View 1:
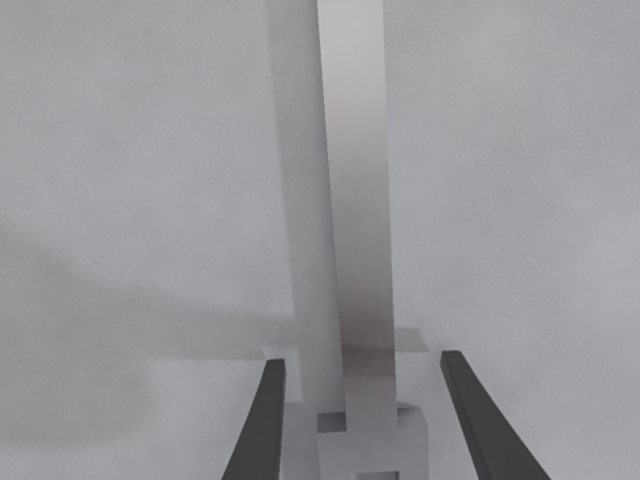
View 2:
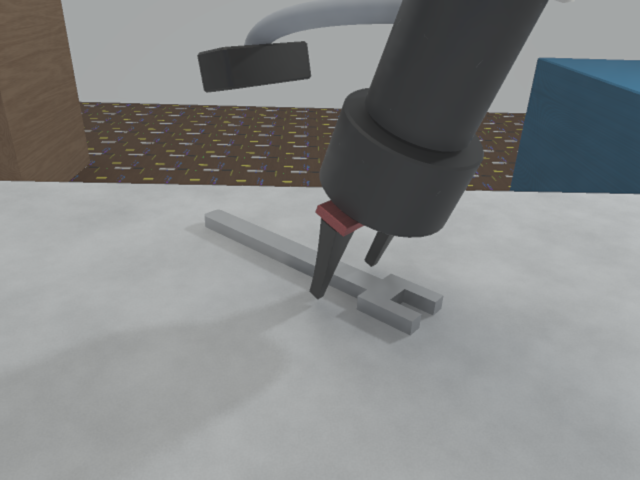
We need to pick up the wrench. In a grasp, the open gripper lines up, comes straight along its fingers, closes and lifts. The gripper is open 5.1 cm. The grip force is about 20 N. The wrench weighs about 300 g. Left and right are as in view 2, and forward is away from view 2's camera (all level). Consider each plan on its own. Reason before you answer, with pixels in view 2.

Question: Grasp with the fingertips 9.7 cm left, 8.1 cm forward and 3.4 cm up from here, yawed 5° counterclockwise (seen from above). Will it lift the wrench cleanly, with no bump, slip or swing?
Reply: Open fingertips: (190, 191) and (239, 173)
Their height above the table: 4.0 cm
Way in: clear.
Between the pads: nothing. They close 3.1 cm short of it.
Answer: No

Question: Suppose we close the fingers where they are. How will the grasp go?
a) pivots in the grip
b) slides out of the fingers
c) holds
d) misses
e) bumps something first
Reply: Open fingertips: (319, 292) and (367, 264)
Their height above the table: 0.6 cm
Way in: clear.
The fingers overlap it by 0.6 cm from their tips.
Width at the pads: 1.6 cm
Once gripped, the pads press on it head-on.
Weight: about 300 g
Center of mass: (312, 262)
The pads can hold that.
Answer: c

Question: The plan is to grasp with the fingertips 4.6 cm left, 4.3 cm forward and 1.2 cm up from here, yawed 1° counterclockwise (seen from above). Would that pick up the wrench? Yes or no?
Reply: Open fingertips: (252, 242) and (302, 220)
Their height above the table: 1.8 cm
Way in: clear.
Between the pads: nothing. They close 0.7 cm short of it.
Answer: No

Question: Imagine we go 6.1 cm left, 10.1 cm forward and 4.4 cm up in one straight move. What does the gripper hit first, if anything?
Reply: Path of the gripper's tip: (344, 277) to (265, 162)
Height above the table: 0.6 cm to 5.0 cm
Nothing is in the way.
Answer: Nothing
